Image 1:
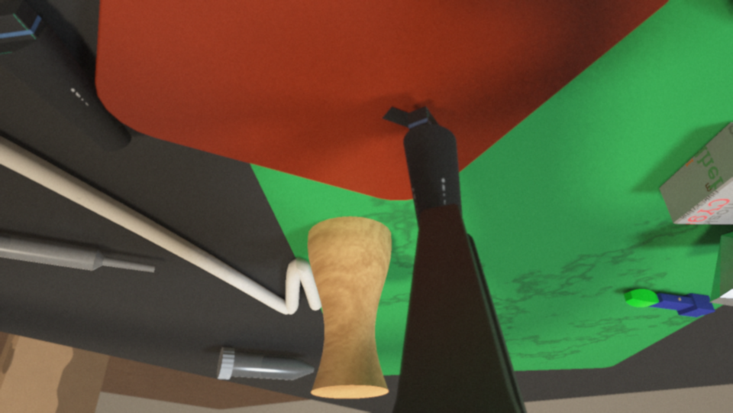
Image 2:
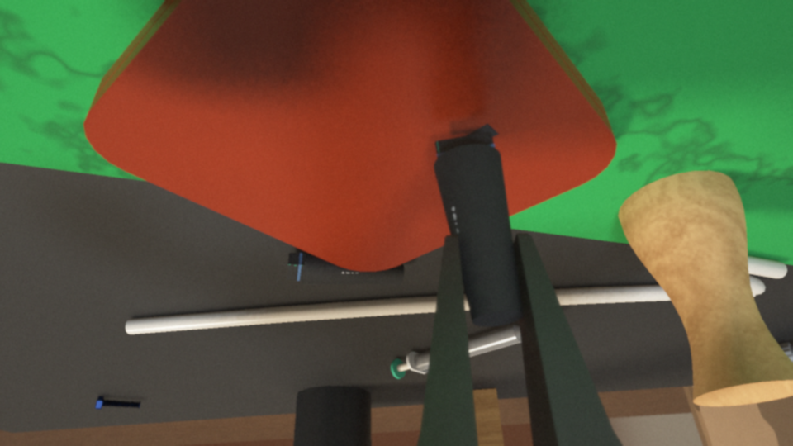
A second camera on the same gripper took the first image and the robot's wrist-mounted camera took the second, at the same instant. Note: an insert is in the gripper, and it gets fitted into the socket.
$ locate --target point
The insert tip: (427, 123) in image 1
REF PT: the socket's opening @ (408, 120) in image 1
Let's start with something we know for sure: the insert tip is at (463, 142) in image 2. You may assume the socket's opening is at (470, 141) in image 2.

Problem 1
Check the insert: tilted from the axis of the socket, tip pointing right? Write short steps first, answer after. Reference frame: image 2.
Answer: Tip at (463, 142)
30 mm back along its center line: (486, 263)
If it were straight, that would be at (479, 263)
The difference has a component of 7.0 px right
At about 5.39 px/mm, that's 7.0 / 5.39 = 1.3 mm
Its back end leans asin(1.3 / 30) = 2° that way, so its tip points left
Answer: No
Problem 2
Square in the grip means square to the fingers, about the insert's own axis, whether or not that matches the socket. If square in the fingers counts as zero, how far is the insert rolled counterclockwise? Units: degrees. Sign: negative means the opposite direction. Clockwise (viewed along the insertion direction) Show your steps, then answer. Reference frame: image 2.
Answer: Across its tip, its midline runs from (437, 147) to (489, 138)
Square in the fingers, that would run from (436, 144) to (489, 140)
So it's rolled about 8° counterclockwise
Answer: +8
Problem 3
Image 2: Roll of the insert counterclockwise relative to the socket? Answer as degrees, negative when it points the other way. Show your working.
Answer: Across its tip, its midline runs from (437, 147) to (489, 138)
Matched to the socket, that would run from (442, 155) to (485, 129)
So it's rolled about 31° clockwise
Answer: -31
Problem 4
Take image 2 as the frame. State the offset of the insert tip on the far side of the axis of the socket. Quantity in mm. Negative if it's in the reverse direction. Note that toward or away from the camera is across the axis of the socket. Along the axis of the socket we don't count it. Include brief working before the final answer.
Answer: Image 2: tip at (463, 142), socket at (470, 141)
Image 1: tip at (427, 123), socket at (408, 120)
Let g be the gap along the axis, d the offset away from image 2's camera, and s the offset to the right in image 2
s ≈ -1.6 mm
In image 2 it looks 0.0 mm out along the axis: 0.76 g + 0.65 d + 0.01 s = 0.0
In image 1 it looks 4.2 mm across the axis (right is positive): -0.91 d + 0.41 s = 4.2
Solving: g = 4.6 mm, d = -5.3 mm
Answer: -5.3
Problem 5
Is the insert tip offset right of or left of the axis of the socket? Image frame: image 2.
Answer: Left
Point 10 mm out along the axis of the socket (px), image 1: (411, 153)
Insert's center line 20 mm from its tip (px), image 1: (437, 198)
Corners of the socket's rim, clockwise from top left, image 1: (391, 106), (435, 122), (424, 133), (381, 118)
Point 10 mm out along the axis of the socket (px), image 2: (475, 175)
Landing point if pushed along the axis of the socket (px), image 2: (461, 127)
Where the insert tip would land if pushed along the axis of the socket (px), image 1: (425, 108)
